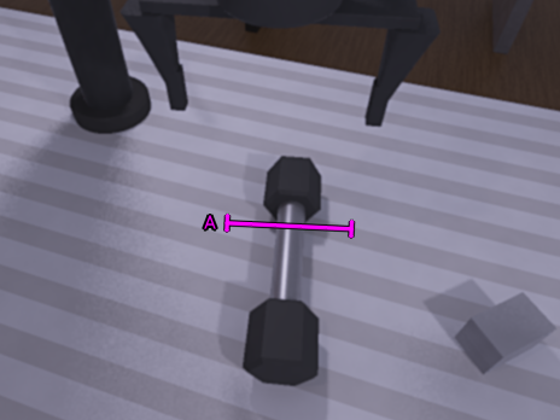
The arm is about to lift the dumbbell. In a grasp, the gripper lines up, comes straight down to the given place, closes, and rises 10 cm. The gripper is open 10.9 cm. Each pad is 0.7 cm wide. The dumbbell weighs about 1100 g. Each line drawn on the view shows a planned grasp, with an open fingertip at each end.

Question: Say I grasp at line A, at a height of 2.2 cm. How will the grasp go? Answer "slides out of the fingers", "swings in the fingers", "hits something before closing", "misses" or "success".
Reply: swings in the fingers
